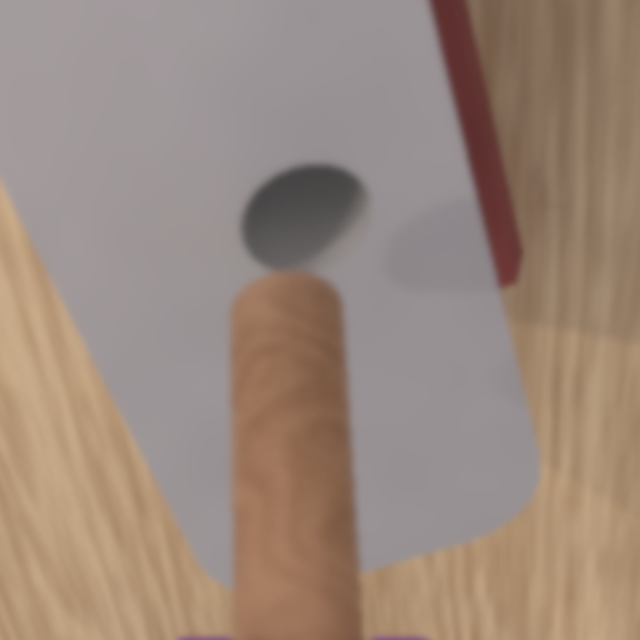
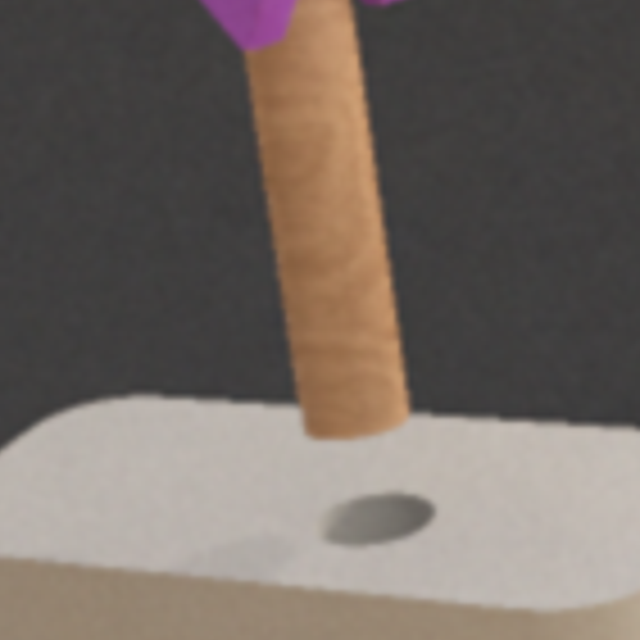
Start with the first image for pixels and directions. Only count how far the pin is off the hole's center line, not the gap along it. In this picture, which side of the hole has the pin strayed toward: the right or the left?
It has strayed toward the left.
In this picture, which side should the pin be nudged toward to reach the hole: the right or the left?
It should be nudged toward the right.
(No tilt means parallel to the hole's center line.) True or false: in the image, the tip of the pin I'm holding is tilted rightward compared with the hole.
True
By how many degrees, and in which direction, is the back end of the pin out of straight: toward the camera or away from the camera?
4°, away from the camera
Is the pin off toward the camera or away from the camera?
away from the camera
